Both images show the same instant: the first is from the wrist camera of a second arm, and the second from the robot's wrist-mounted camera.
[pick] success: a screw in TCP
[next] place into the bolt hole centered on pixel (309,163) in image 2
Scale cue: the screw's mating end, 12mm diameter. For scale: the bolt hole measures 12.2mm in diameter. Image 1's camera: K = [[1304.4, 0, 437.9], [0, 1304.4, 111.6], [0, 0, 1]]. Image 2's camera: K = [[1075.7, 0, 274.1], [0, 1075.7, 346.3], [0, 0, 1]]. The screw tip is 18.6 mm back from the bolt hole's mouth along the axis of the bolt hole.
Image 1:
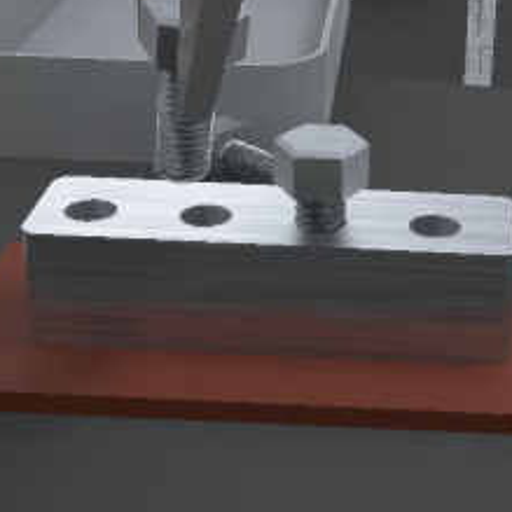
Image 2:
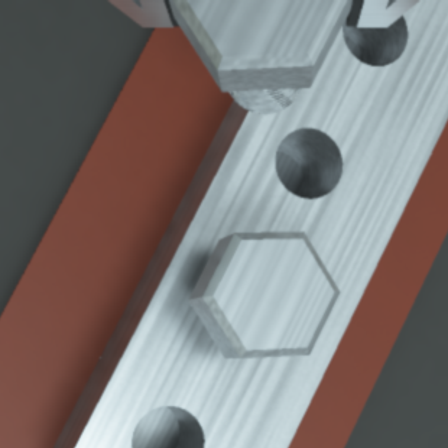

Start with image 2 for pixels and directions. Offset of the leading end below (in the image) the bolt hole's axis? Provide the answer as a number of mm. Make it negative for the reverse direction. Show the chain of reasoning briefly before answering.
Leading end at (264, 76), bolt hole at (309, 163)
Gap along the axis ≈ 18.6 mm
Pushed straight in, it lands at (234, 103)
Its miss has a component of 55.2 px toward the top of the picture
Scale that way ≈ 5.92 px/mm
Offset = 55.2 / 5.92 = 9.3 mm
Answer: -9.3
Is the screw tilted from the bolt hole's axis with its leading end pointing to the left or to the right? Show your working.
Leading end at (264, 76)
30 mm back along its center line: (262, 15)
If it were straight, that would be at (330, 17)
The difference has a component of 65.2 px to the left
At about 7.78 px/mm, that's 65.2 / 7.78 = 8.4 mm
Its back end leans asin(8.4 / 30) = 16° that way, so its leading end points to the right
Answer: right
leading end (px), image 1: (181, 167)
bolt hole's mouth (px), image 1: (205, 215)
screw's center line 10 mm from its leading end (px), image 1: (184, 130)
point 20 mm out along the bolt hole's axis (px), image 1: (204, 135)
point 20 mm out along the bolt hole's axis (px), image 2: (349, 141)
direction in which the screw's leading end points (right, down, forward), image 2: [0.00, 0.00, 1.00]
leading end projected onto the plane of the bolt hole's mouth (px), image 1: (183, 245)
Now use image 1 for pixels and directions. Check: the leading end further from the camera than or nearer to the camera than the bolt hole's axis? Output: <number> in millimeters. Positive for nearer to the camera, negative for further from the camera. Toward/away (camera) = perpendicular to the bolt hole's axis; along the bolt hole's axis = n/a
15.2
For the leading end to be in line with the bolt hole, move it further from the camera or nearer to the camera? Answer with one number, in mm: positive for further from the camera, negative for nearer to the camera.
15.2
